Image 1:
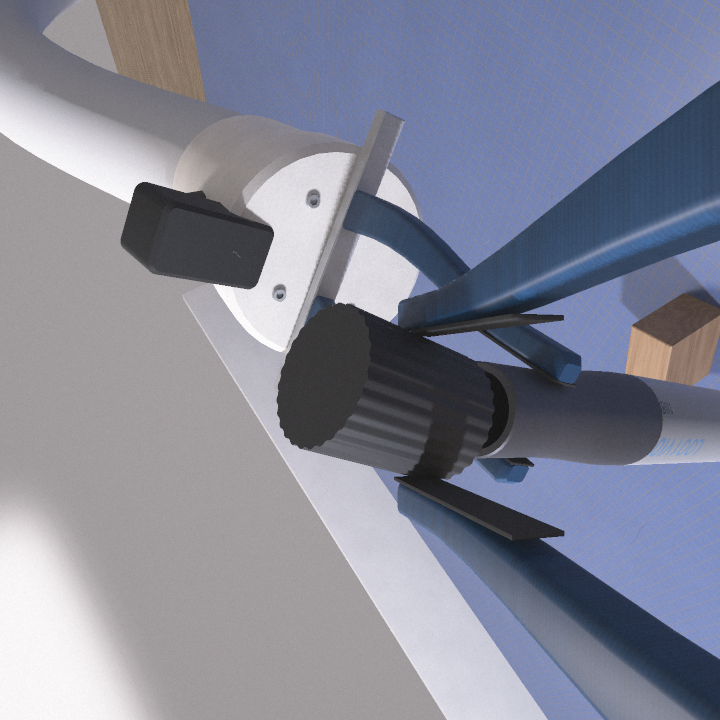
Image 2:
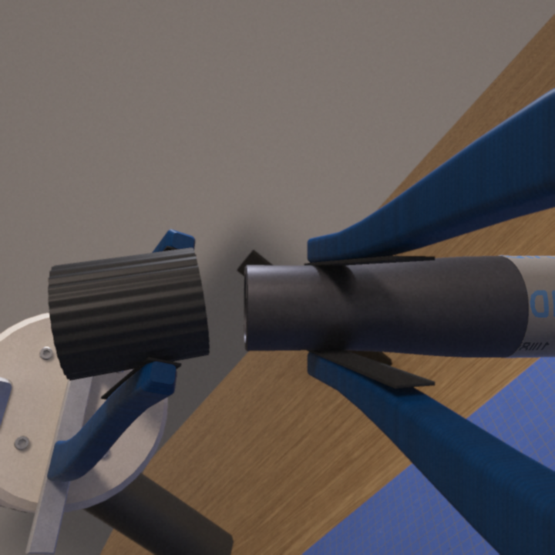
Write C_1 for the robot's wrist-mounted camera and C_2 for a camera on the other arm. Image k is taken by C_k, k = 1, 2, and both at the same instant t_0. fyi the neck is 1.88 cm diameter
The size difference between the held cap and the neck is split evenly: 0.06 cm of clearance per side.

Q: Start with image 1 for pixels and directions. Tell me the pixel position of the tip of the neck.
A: (475, 409)
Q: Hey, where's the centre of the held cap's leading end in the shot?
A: (441, 416)
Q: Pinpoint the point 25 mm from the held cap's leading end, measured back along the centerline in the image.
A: (335, 379)
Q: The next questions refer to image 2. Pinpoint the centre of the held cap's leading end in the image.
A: (200, 301)
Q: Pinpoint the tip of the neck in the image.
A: (245, 308)
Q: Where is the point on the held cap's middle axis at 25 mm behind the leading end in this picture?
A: (79, 320)
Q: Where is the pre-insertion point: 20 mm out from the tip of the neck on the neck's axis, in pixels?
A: (152, 308)
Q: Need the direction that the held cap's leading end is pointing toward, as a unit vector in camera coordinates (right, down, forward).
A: [0.96, -0.15, 0.24]
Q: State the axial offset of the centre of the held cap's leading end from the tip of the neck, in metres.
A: 0.010 m
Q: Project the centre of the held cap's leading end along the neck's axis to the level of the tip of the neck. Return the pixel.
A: (244, 301)
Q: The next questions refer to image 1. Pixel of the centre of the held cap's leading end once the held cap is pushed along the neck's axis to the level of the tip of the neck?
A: (474, 418)
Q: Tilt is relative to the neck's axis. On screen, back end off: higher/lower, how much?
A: Higher, 11°
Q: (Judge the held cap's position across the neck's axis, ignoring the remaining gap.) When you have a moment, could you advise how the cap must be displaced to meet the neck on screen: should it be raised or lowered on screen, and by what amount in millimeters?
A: Raised, 2 mm
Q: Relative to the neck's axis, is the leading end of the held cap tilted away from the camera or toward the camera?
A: toward
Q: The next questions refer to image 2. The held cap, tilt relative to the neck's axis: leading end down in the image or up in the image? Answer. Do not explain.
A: up
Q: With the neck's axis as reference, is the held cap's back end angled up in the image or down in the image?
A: down
